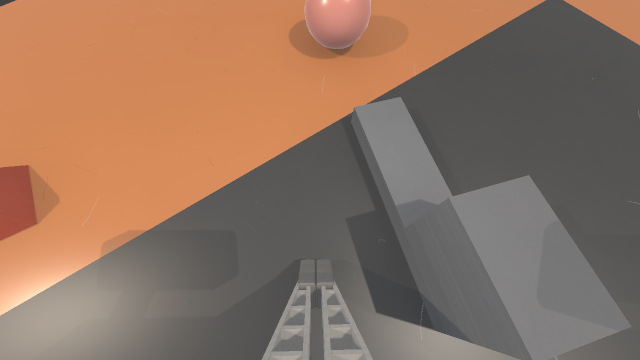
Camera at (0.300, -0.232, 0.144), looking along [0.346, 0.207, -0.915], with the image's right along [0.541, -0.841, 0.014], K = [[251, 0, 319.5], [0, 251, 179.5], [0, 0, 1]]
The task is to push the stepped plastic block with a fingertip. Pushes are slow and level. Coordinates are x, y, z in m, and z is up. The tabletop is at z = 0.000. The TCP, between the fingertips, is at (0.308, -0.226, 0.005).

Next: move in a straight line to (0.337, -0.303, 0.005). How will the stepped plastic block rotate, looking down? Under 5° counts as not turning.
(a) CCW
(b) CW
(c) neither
a
